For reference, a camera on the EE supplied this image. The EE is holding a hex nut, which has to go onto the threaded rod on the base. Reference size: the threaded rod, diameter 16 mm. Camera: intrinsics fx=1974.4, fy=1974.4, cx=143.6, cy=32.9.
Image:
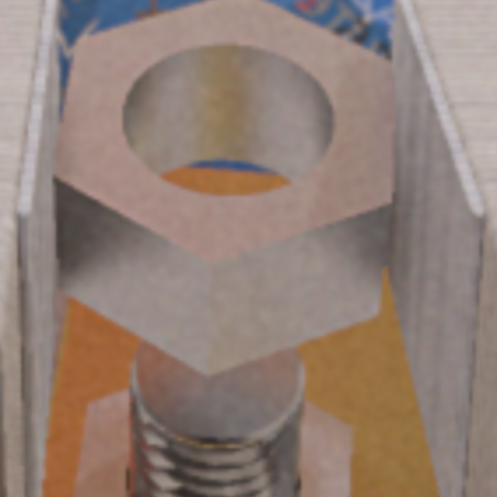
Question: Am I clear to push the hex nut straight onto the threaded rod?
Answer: Yes. It's lined up and straight, so push it straight on.
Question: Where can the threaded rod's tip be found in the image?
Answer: [217, 370]
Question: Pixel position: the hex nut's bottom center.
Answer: [223, 233]
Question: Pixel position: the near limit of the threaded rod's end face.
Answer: [214, 438]
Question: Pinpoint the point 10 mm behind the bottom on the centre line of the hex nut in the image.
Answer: [226, 149]
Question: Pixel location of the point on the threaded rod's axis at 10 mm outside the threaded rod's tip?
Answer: [220, 298]
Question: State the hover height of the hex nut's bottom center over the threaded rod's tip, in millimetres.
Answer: 18.4 mm
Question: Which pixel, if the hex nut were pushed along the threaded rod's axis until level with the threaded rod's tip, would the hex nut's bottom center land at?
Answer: [217, 369]
